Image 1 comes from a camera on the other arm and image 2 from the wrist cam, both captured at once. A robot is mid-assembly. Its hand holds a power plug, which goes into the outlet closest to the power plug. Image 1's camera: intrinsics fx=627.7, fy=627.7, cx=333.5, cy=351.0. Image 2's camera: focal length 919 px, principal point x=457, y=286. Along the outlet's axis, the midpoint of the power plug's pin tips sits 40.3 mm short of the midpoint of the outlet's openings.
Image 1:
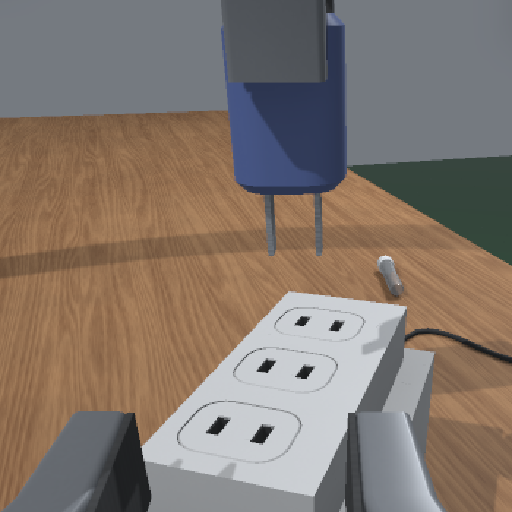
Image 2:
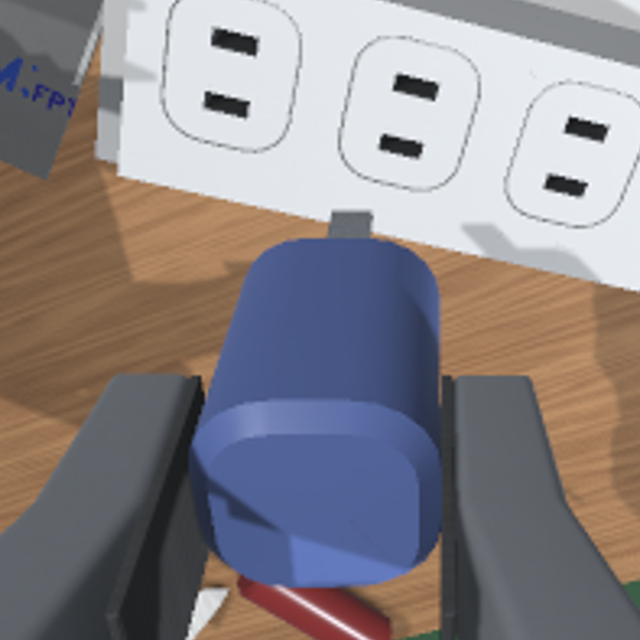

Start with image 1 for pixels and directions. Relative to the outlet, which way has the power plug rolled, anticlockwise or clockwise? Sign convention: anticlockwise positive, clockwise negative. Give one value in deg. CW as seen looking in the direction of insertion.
14
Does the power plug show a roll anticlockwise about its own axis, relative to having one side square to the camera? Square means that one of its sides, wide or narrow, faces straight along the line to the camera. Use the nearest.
no
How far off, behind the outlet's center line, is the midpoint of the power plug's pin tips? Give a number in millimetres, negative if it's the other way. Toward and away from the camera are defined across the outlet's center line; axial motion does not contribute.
-8
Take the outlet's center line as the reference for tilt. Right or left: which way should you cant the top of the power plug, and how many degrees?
Right, 2 degrees
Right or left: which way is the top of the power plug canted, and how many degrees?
Left, 2 degrees
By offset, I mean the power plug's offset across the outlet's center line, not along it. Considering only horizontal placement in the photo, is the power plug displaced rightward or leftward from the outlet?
It's displaced rightward.
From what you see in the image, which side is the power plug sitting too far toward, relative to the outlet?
The right
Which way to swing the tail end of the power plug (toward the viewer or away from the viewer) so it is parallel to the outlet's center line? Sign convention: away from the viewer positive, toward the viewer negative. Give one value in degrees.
-1
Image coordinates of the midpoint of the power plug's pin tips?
x=296, y=252
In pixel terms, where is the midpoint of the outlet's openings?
x=285, y=368
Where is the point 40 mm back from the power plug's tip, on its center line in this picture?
x=287, y=93
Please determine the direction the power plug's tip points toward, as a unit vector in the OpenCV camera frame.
[0.02, 0.89, 0.46]
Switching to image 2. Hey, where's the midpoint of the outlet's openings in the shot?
x=408, y=117
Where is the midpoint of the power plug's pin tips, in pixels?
x=354, y=249
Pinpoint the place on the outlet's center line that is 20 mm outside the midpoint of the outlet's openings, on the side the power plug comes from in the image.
x=404, y=164
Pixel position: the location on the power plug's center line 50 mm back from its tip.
x=322, y=471
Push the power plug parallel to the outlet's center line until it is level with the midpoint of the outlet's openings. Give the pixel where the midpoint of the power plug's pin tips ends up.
x=371, y=139
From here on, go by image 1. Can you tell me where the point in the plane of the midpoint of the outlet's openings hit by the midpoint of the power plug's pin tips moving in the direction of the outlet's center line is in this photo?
x=298, y=381
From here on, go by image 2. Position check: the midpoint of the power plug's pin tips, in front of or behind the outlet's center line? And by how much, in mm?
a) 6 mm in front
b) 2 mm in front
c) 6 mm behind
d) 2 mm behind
c
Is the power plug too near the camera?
No
